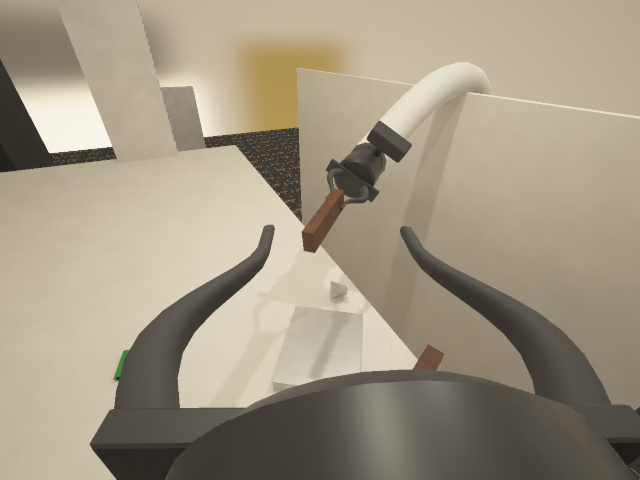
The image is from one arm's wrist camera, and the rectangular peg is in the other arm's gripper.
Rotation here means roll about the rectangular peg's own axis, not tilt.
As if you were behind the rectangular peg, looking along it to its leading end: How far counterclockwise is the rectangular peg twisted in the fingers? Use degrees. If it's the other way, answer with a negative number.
-30.6
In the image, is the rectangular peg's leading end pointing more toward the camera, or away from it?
Toward
